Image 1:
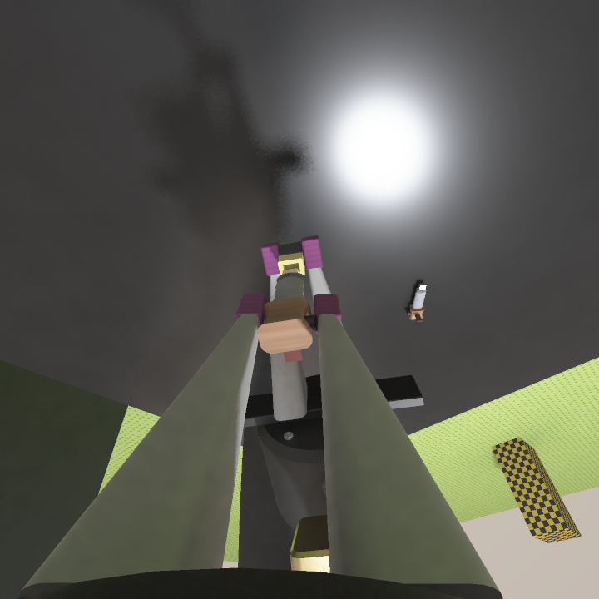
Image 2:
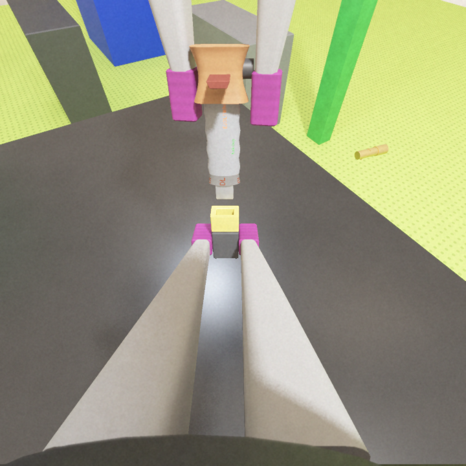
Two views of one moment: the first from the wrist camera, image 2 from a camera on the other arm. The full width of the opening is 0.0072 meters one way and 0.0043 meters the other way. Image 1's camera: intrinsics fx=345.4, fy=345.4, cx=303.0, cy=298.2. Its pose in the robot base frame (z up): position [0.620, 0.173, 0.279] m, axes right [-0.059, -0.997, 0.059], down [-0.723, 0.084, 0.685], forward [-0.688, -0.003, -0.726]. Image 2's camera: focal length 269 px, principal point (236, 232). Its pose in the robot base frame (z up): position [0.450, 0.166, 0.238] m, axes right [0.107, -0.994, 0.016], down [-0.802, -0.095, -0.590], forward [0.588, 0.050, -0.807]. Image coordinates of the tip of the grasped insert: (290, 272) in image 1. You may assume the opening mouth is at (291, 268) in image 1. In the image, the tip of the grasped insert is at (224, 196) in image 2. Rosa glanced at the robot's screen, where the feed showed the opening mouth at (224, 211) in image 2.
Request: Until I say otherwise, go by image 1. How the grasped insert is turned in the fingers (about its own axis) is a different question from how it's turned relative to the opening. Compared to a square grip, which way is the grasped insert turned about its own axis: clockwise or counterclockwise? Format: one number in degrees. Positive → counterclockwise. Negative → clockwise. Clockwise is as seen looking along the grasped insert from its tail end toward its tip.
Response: 10

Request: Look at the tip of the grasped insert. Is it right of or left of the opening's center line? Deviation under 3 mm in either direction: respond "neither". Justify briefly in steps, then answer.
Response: Tip at (290, 272), opening at (291, 268)
Gap along the axis ≈ 6.6 mm
Pushed straight in, it lands at (291, 266)
Its miss has a component of 0.2 px left
Scale that way ≈ 2.19 px/mm
Offset = 0.2 / 2.19 = 0.1 mm
Final answer: neither

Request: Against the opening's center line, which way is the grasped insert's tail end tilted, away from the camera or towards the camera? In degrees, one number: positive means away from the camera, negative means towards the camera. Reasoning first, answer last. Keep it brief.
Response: If it were straight, the grasped insert would be seen about 25° from end-on
It's seen about 24° from end-on
Its tail end leans 25 - 24 = 1° towards the camera, so its tip points away from the camera
Final answer: -1

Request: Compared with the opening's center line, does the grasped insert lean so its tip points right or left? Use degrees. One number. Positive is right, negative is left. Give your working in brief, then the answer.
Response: Tip at (290, 272)
30 mm back along its center line: (287, 306)
If it were straight, that would be at (288, 307)
The difference has a component of 0.6 px left
At about 2.75 px/mm, that's 0.6 / 2.75 = 0.2 mm
Its tail end leans asin(0.2 / 30) = 0° that way
Final answer: 0
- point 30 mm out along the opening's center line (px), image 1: (289, 300)
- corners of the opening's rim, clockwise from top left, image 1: (282, 265), (298, 262), (300, 271), (284, 273)
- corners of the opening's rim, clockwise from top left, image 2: (216, 208), (233, 208), (233, 214), (215, 214)
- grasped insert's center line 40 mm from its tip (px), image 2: (221, 82)
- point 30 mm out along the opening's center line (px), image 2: (222, 138)
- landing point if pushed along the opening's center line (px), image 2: (225, 210)
